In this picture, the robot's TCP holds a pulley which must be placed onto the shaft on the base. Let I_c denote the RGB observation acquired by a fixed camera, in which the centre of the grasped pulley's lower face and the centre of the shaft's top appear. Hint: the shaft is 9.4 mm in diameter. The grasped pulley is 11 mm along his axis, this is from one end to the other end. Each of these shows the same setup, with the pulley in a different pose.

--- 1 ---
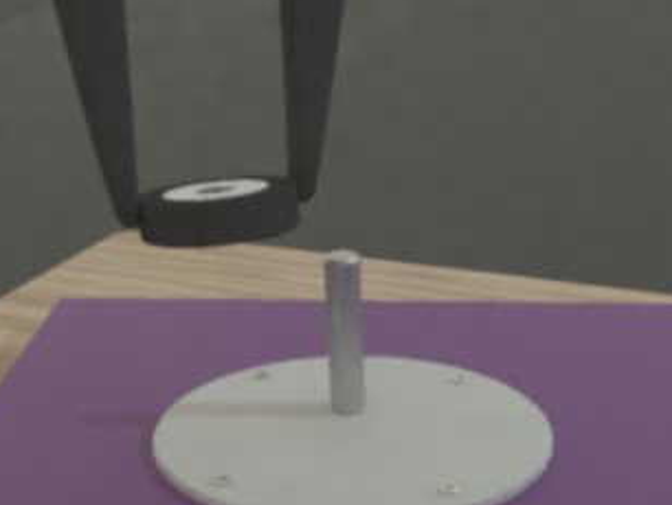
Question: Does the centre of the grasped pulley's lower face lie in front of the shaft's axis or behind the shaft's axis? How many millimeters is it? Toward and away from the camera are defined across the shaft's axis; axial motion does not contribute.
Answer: In front, 8.9 mm

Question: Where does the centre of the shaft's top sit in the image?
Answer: (341, 255)

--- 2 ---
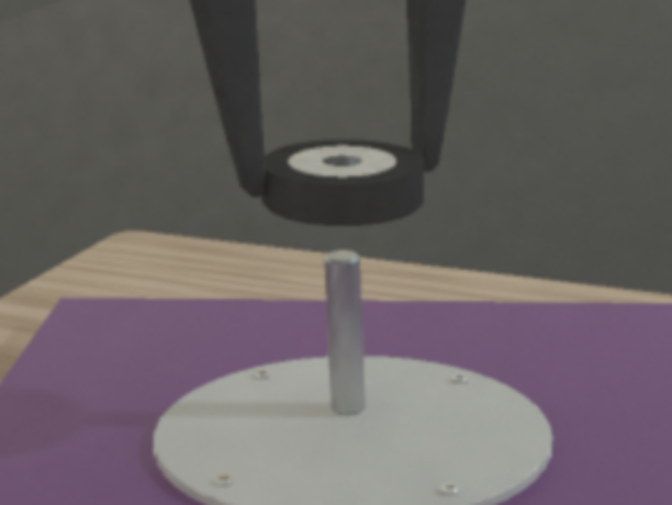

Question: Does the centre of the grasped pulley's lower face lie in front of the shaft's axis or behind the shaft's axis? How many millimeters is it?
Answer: In front, 1.4 mm

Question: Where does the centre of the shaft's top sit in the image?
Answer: (341, 255)

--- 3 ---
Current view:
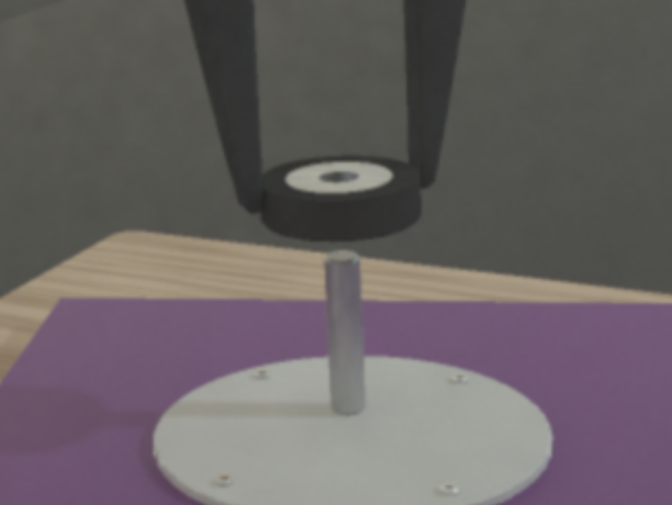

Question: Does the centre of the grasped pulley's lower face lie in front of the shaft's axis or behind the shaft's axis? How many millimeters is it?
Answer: 0.0 mm

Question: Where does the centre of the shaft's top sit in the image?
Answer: (341, 255)

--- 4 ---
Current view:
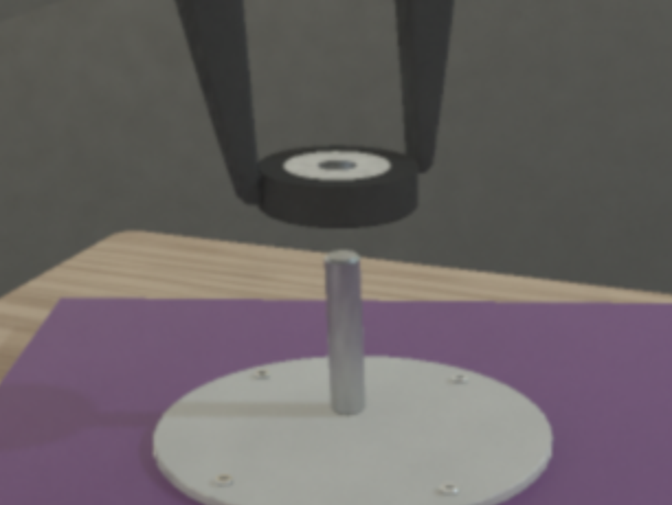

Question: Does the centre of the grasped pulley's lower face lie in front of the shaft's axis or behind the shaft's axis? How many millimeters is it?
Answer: Behind, 1.8 mm

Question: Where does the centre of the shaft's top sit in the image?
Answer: (341, 255)

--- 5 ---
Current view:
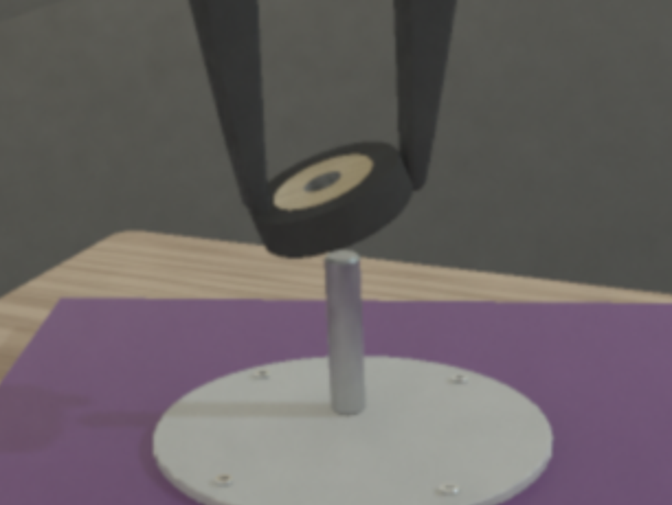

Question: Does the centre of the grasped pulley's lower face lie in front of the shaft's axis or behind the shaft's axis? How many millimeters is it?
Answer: Behind, 1.4 mm

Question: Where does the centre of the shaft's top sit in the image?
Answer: (341, 255)

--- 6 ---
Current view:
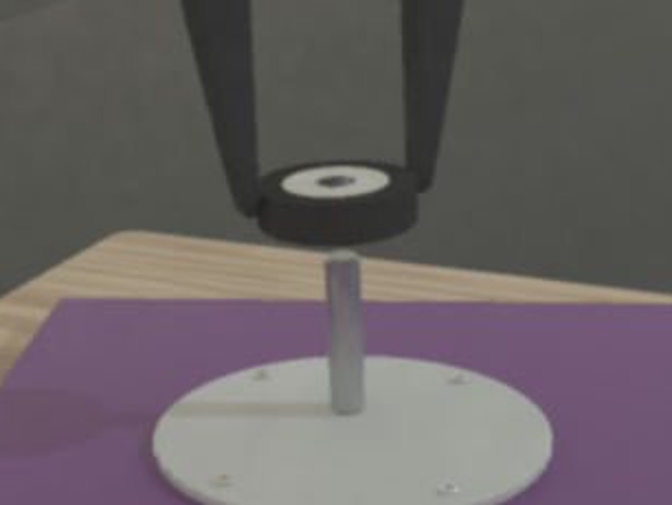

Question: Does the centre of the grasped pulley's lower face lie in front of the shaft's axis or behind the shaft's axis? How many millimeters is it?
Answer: In front, 1.1 mm

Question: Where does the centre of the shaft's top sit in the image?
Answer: (341, 255)

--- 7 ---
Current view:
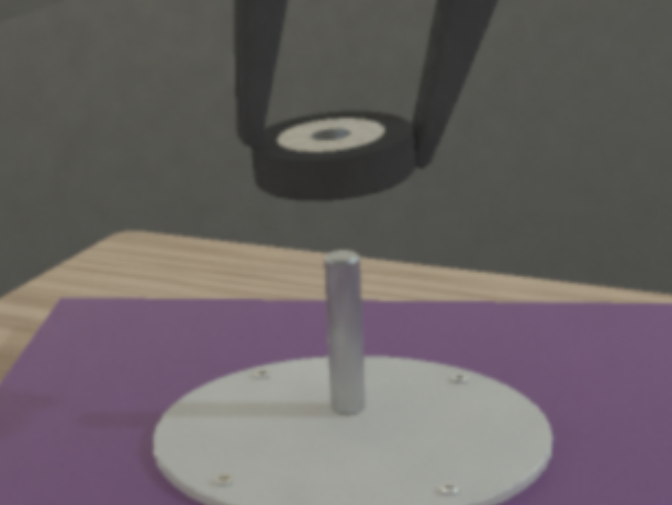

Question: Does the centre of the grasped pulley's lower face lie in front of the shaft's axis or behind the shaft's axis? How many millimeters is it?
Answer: Behind, 1.1 mm

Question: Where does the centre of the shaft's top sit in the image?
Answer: (341, 255)

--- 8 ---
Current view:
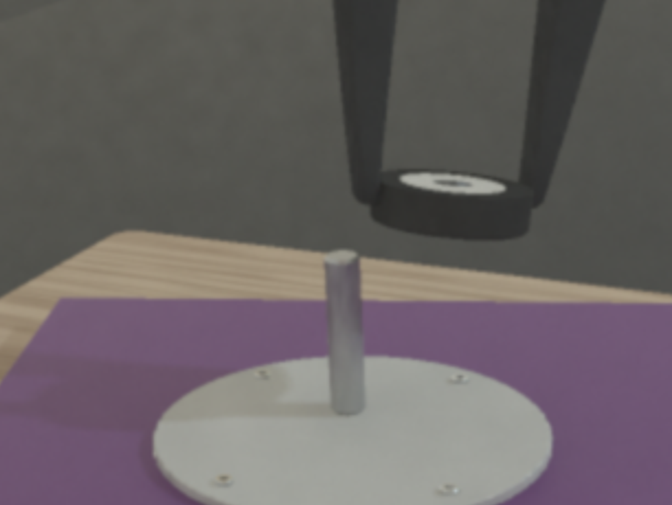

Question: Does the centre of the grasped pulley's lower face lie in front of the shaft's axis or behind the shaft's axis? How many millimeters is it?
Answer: Behind, 12.6 mm

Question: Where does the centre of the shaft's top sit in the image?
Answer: (341, 255)
